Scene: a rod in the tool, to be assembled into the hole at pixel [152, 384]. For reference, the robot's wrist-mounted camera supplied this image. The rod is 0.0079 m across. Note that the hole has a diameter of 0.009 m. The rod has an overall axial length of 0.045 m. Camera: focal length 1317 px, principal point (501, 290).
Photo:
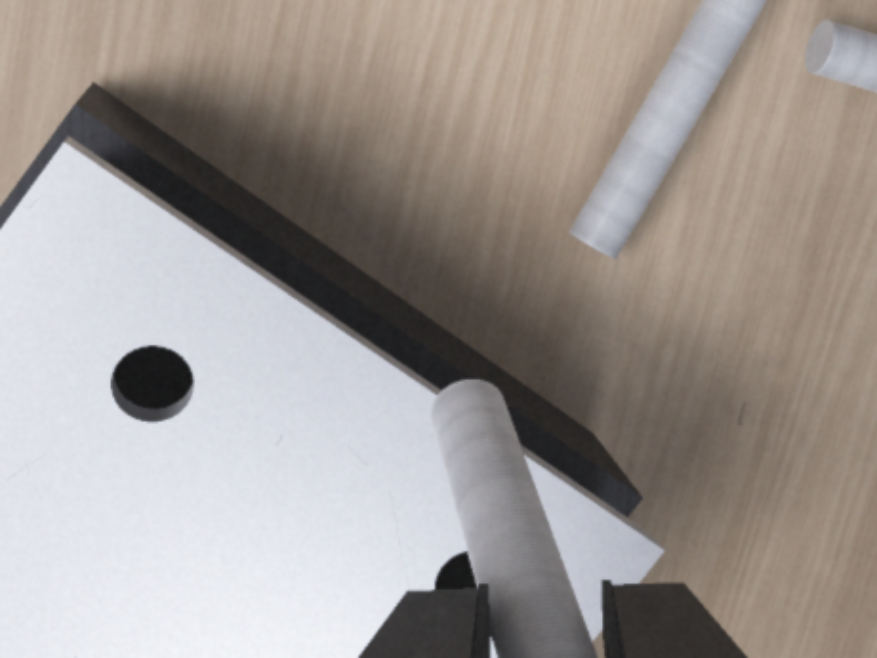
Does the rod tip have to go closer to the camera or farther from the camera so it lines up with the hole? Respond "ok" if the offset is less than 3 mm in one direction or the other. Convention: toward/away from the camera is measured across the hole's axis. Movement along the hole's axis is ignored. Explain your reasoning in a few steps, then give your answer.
Tip at (467, 410), hole at (152, 384)
Gap along the axis ≈ 15.3 mm
Pushed straight in, it lands at (443, 365)
Its miss has a component of 41.3 px farther from the camera
Scale that way ≈ 8.38 px/mm
Offset = 41.3 / 8.38 = 4.9 mm
Answer: closer
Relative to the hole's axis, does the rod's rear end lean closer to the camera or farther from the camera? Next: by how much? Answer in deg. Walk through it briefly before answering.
If it were straight, the rod would be seen about 23° from end-on
It's seen about 38° from end-on
Its rear end leans 38 - 23 = 15° farther from the camera, so its tip points closer to the camera
Answer: 15° farther
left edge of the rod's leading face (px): (430, 417)
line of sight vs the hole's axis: 19°
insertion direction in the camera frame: [-0.21, -0.25, 0.95]
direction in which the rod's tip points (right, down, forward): [-0.21, -0.51, 0.84]
